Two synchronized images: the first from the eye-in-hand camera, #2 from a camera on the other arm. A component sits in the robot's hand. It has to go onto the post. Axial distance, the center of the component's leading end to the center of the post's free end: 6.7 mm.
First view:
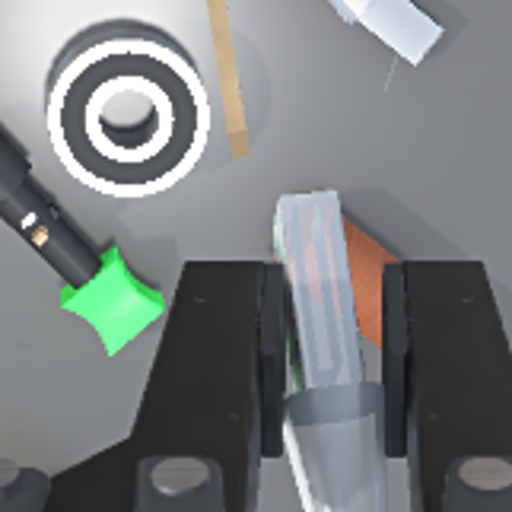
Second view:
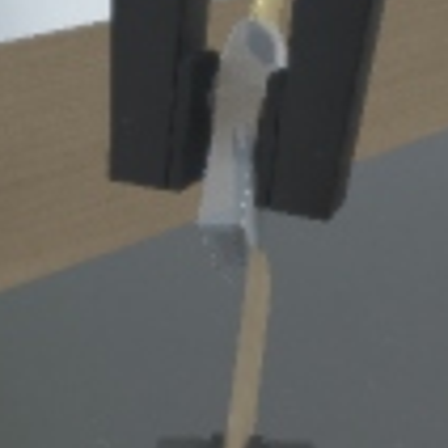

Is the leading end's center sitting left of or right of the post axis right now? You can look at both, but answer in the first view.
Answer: Right
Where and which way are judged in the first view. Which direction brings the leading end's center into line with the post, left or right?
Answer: Left
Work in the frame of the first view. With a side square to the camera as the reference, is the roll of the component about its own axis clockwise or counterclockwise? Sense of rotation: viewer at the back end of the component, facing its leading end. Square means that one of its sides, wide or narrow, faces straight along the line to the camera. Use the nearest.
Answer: Clockwise
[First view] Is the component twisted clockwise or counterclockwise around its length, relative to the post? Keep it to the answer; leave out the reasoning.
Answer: Clockwise
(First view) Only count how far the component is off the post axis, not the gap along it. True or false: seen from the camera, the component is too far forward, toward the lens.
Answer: False
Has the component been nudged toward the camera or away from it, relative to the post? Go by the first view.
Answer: Away from it
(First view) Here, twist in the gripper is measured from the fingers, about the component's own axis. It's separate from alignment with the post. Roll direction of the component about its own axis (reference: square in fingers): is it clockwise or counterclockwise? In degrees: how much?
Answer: Clockwise, 5°
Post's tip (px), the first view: [239, 144]
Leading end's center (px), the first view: [304, 212]
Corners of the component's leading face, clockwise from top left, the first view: [278, 193], [338, 187], [328, 229], [272, 235]
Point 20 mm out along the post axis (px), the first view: [269, 329]
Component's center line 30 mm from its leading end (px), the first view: [343, 487]
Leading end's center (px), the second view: [228, 249]
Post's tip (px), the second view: [261, 267]
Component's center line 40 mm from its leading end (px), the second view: [264, 20]
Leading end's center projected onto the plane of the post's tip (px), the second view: [223, 290]
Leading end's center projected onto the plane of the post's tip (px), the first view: [294, 153]
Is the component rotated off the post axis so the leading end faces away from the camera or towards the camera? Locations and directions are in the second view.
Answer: Away
